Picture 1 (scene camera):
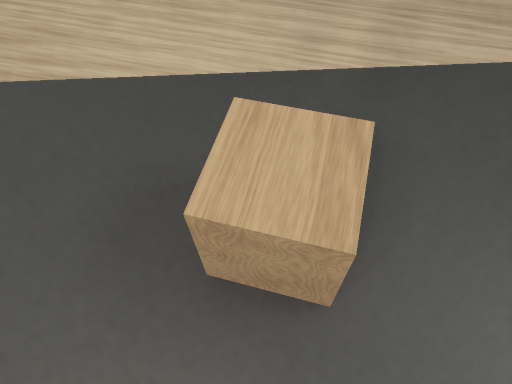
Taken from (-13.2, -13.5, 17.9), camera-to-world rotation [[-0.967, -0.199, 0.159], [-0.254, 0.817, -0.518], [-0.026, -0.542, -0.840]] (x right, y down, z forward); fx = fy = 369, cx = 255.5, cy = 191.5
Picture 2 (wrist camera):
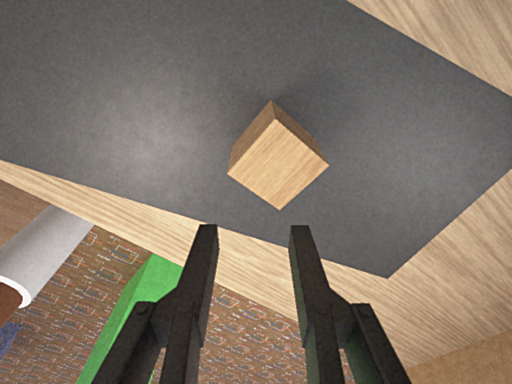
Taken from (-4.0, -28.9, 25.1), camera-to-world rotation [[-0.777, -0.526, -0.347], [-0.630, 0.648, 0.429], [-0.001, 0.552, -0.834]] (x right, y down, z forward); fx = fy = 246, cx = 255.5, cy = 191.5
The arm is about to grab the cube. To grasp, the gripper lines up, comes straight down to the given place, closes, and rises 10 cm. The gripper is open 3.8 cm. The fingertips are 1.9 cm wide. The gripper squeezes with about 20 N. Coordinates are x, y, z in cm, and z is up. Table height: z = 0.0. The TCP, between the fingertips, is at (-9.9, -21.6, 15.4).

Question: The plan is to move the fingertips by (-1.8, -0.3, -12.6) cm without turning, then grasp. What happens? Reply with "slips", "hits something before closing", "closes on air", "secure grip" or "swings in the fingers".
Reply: hits something before closing
